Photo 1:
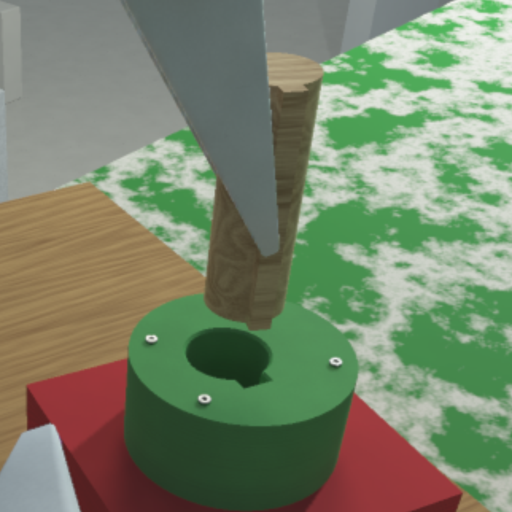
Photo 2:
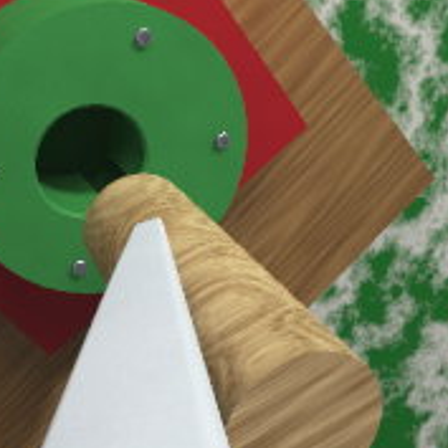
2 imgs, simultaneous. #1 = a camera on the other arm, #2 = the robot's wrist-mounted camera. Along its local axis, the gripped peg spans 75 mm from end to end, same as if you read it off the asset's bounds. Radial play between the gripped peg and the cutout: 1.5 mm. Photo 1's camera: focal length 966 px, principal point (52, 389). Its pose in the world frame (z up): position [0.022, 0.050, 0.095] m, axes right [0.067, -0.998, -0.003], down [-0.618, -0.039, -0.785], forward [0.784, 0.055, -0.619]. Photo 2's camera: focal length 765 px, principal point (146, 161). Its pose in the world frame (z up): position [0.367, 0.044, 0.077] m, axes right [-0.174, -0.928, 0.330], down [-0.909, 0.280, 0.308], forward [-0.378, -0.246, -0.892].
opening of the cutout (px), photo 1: (227, 352)
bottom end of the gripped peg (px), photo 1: (244, 300)
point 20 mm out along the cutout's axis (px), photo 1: (234, 304)
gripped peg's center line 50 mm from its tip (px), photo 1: (263, 154)
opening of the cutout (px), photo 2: (92, 162)
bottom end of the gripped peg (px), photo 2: (137, 226)
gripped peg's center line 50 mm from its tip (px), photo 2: (229, 339)
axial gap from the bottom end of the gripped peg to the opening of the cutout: 26.5 mm
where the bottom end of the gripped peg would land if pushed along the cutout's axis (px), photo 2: (104, 187)
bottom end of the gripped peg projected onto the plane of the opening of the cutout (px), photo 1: (234, 366)
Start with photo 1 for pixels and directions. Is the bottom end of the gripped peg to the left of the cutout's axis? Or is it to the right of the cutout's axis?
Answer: right
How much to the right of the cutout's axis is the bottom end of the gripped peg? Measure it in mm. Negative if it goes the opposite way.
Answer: 3.0
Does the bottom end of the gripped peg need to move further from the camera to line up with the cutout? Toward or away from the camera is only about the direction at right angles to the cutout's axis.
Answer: yes
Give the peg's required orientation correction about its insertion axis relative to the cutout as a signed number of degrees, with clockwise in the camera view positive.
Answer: -15°
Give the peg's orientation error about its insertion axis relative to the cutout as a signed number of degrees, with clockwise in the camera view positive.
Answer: 15°
